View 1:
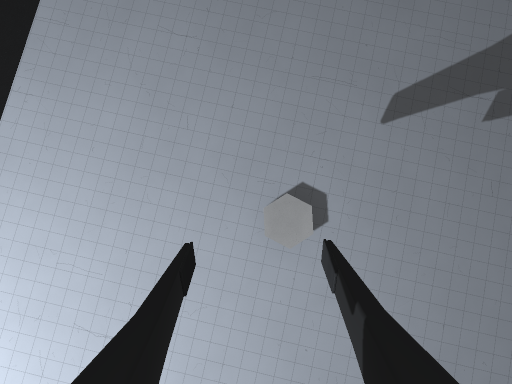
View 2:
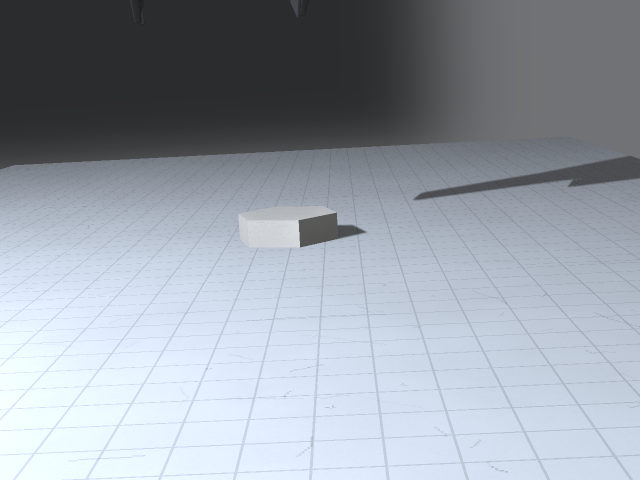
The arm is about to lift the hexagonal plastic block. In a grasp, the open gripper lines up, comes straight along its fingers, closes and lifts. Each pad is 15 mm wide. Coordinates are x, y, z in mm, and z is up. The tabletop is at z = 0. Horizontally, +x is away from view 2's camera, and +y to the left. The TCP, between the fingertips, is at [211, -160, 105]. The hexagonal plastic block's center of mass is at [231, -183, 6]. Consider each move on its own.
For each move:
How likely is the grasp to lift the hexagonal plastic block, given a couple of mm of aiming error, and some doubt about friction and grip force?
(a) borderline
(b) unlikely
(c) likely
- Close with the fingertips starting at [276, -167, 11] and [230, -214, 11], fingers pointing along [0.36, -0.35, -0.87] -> b
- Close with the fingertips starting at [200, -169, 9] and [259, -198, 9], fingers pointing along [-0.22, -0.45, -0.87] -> c
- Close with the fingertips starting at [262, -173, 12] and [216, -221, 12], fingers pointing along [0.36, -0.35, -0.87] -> c
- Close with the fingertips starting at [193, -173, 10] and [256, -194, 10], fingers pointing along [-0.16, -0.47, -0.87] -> c
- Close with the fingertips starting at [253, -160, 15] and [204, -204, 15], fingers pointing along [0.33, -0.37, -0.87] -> a
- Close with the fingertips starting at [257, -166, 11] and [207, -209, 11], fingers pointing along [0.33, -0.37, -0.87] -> c
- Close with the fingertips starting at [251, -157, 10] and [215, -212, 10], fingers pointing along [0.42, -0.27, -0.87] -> c
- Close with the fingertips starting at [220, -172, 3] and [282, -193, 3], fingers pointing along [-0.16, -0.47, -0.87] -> b
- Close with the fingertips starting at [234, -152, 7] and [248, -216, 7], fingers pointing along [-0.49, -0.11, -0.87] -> c
